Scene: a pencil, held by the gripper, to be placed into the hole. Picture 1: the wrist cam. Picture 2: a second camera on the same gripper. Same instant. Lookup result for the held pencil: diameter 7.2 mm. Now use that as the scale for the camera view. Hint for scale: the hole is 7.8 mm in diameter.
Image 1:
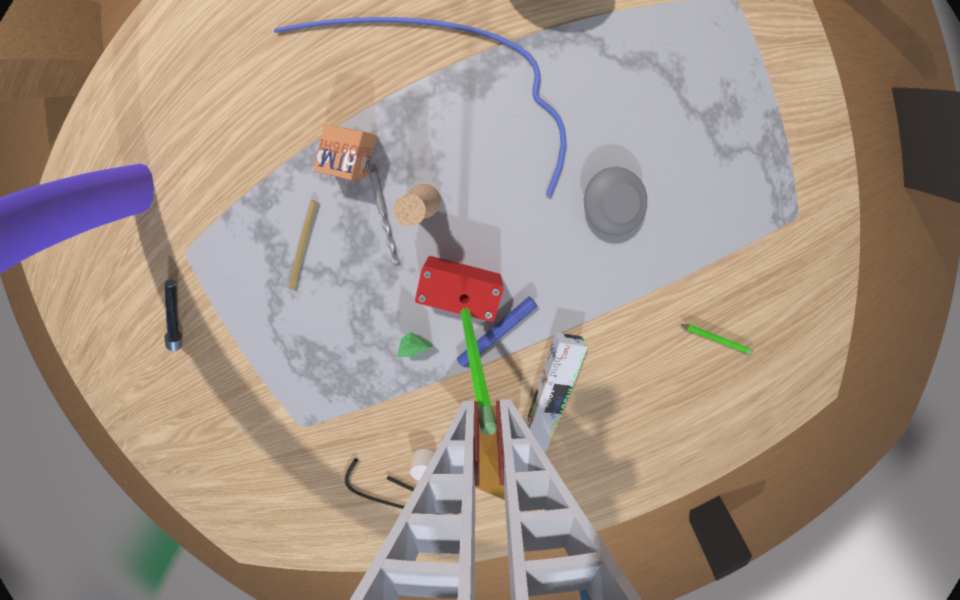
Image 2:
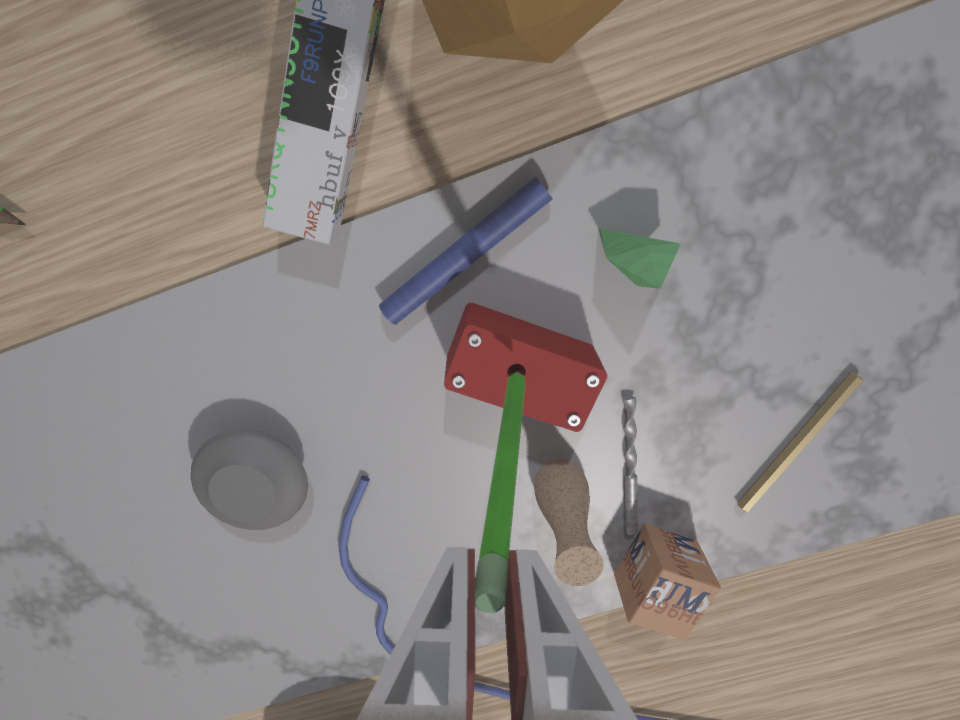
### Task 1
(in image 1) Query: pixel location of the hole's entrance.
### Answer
(464, 298)
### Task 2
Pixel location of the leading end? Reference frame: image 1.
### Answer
(464, 307)
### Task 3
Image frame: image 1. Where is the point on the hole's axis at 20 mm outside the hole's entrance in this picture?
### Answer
(463, 309)
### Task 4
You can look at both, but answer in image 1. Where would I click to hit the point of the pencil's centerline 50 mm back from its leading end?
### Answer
(470, 340)
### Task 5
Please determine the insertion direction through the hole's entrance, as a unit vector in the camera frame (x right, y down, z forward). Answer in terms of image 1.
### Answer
[0.00, -0.38, 0.93]
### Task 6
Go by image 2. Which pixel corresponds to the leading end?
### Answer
(518, 371)
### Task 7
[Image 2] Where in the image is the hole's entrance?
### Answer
(516, 372)
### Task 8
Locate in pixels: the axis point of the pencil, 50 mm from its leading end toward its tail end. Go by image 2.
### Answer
(510, 430)
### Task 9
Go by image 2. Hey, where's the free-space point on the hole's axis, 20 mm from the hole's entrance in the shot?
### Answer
(519, 392)
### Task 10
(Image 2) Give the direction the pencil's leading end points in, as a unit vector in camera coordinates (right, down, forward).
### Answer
[0.11, -0.36, 0.92]
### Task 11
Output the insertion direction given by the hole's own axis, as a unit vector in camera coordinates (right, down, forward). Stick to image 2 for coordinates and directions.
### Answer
[0.00, -0.38, 0.93]
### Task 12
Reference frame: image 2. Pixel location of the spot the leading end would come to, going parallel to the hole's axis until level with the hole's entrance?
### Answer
(516, 364)
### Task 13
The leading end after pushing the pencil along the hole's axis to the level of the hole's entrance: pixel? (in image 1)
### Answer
(464, 303)
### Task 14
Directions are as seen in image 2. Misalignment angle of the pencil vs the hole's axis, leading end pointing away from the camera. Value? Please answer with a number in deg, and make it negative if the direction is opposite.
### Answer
2
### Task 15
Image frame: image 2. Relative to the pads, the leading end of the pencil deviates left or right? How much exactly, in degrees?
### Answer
right, 7°
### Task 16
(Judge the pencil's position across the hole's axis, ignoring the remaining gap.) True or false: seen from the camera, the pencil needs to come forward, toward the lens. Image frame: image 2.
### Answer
False
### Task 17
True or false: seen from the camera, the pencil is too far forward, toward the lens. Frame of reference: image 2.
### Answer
True
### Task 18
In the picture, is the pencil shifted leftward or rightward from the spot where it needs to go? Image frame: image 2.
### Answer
It's shifted rightward.
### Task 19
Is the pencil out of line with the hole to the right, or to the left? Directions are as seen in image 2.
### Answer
right
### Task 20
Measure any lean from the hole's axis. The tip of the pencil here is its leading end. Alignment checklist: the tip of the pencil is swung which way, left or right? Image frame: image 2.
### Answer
right
